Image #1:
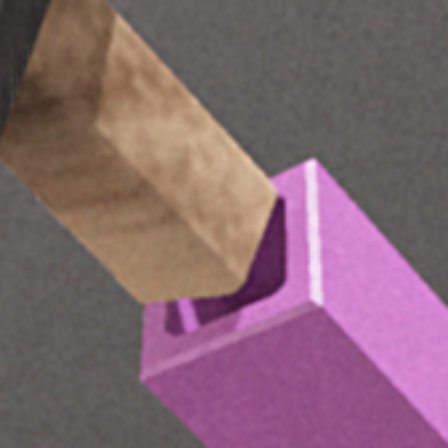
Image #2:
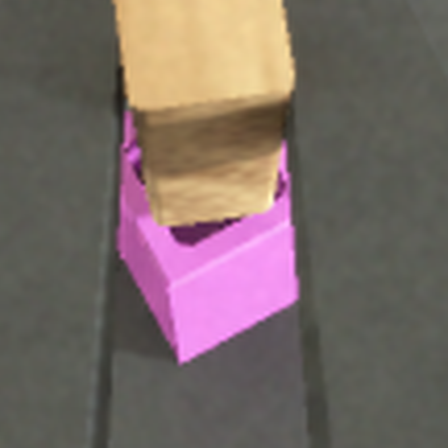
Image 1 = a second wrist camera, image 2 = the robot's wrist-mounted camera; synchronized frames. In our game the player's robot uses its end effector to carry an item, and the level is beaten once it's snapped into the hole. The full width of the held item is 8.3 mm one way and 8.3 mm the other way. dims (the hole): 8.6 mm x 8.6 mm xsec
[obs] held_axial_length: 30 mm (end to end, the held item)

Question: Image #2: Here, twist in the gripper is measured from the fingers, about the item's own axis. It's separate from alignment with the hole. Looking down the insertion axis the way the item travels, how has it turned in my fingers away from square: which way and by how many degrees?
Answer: Counterclockwise, 7 degrees

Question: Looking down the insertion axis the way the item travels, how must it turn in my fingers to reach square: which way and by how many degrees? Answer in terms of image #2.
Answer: Clockwise, 7 degrees

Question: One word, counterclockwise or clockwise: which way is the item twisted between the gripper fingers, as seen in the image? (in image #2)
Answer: counterclockwise

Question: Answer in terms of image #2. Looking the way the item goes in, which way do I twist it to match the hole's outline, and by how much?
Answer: Counterclockwise, 21°

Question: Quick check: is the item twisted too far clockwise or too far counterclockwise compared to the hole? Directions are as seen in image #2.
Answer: clockwise
